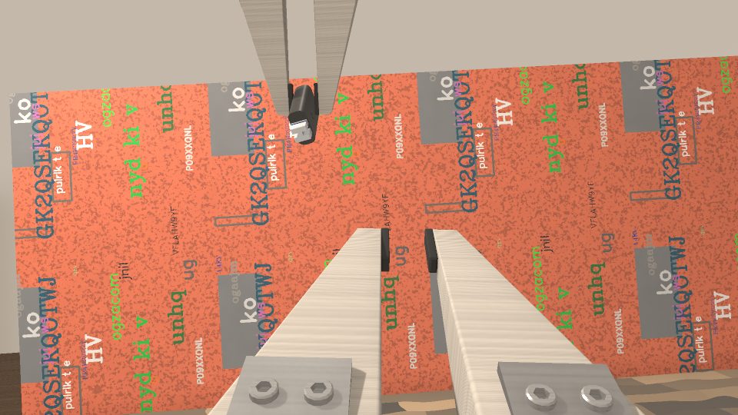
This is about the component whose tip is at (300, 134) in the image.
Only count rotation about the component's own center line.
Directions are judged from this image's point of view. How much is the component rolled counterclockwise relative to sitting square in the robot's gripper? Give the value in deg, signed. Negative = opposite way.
16
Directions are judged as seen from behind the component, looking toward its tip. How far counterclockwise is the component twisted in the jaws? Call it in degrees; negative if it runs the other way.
-16
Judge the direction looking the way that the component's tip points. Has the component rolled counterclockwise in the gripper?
no
